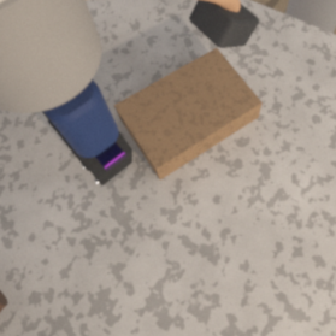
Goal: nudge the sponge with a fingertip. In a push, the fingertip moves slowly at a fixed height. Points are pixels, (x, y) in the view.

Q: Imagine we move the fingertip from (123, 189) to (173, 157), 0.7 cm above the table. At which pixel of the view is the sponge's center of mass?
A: (189, 111)

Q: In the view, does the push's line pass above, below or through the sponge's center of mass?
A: Below it

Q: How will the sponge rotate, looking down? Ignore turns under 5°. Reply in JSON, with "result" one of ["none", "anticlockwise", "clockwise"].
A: {"result": "anticlockwise"}
